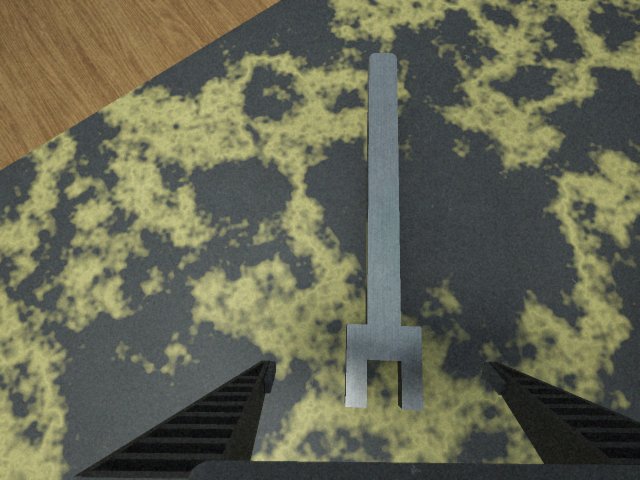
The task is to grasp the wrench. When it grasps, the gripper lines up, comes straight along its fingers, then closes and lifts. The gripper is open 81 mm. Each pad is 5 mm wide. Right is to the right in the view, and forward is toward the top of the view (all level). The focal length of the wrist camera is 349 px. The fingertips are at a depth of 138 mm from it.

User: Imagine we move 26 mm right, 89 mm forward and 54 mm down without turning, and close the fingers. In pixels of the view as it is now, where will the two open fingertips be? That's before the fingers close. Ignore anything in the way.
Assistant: (335, 201) and (469, 200)

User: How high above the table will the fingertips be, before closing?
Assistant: 8 mm

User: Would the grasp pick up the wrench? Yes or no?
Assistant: Yes

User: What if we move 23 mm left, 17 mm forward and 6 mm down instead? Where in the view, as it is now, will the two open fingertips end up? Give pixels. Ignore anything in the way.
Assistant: (225, 323) and (416, 323)

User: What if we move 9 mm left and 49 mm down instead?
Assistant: (272, 356) and (425, 357)

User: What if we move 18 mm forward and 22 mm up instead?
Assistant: (268, 317) and (503, 317)

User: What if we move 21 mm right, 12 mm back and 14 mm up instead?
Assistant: (329, 406) and (565, 408)

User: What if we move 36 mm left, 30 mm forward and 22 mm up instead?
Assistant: (169, 283) and (396, 283)

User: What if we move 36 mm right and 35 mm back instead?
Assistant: (369, 464) and (591, 467)
